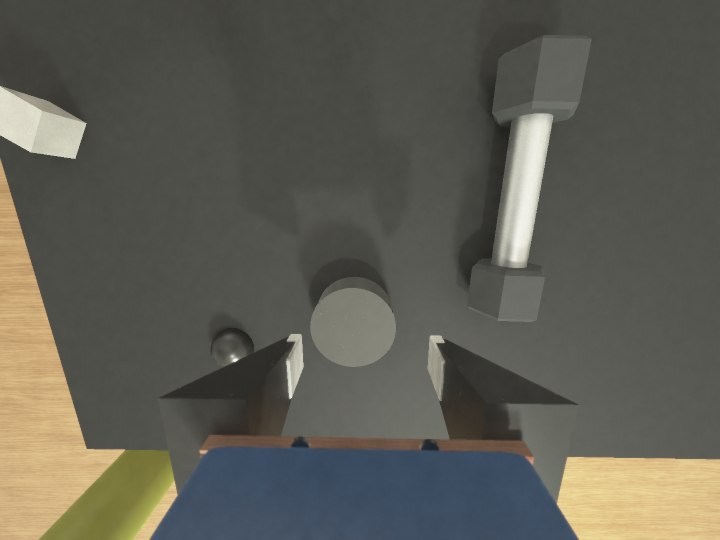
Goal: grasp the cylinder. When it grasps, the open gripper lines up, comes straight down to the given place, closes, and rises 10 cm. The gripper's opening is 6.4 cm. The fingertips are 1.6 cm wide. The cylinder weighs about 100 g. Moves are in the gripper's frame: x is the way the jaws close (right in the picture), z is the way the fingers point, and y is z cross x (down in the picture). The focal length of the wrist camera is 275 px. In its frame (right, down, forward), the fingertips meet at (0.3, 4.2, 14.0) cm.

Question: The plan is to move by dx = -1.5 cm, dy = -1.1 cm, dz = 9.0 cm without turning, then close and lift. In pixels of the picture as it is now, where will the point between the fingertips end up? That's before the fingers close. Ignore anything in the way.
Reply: (347, 280)

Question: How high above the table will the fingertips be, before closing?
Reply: 1.3 cm

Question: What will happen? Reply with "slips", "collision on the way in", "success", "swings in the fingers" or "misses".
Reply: slips

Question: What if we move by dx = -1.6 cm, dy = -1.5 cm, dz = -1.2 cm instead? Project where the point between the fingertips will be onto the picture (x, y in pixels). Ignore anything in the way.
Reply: (329, 335)

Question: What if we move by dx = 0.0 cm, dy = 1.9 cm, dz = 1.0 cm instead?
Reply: (365, 372)

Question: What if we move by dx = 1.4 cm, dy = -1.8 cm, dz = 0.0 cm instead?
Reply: (393, 318)

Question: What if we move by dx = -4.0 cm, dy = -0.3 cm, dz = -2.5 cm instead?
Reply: (271, 375)

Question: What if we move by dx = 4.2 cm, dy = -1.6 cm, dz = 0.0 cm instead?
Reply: (450, 322)

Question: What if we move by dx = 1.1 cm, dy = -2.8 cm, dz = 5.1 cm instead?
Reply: (382, 273)

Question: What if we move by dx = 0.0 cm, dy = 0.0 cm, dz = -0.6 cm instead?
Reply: (365, 358)
